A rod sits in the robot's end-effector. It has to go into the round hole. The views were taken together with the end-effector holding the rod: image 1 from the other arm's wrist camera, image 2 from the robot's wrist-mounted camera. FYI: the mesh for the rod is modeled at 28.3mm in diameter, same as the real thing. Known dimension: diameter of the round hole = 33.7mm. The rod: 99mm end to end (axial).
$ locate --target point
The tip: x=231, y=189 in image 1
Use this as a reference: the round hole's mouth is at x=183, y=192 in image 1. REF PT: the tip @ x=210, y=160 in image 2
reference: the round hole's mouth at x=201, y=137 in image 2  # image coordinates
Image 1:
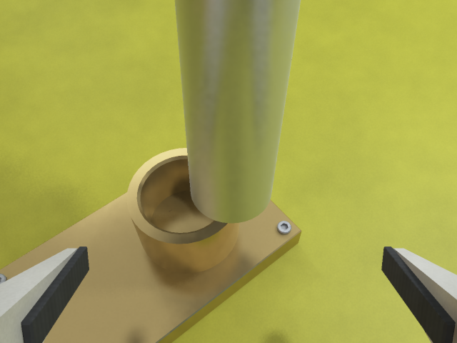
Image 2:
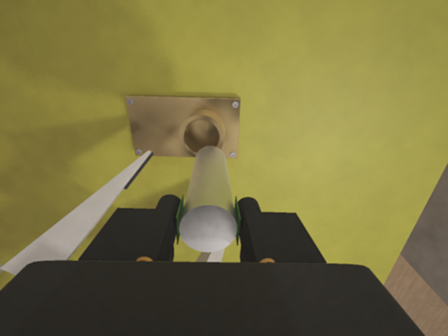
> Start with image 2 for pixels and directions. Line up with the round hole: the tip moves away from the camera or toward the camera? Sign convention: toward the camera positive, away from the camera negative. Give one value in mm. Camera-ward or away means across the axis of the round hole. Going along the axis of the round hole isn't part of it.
13.5
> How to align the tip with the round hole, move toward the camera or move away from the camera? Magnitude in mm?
Toward, 13.5 mm
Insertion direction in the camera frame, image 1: [0.01, 0.58, 0.82]
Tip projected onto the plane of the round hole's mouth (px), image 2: x=211, y=155
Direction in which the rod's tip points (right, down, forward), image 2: [-0.05, -0.38, 0.93]
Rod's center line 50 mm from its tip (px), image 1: x=235, y=70
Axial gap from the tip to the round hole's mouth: 13.4 mm
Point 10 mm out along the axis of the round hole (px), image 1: x=180, y=177
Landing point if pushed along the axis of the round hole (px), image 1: x=231, y=208
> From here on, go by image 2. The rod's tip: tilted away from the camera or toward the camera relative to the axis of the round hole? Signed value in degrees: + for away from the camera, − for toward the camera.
5
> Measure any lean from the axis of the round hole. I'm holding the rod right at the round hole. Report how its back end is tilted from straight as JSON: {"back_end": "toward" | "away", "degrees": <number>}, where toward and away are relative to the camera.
{"back_end": "toward", "degrees": 5}
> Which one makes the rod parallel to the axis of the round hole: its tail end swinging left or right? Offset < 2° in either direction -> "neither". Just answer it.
Left
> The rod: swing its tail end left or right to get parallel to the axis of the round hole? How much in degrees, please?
Left, 3°
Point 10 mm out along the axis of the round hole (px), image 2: x=199, y=141
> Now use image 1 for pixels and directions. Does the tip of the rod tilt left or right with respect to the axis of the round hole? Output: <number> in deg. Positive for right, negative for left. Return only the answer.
-2
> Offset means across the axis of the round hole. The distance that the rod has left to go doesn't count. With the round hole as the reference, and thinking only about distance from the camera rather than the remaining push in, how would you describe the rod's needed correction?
Further from the camera
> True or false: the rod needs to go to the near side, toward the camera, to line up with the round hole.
False
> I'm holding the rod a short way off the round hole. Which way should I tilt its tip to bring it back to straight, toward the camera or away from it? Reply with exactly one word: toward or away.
away
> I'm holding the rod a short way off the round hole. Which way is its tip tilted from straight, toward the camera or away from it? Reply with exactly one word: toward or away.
toward
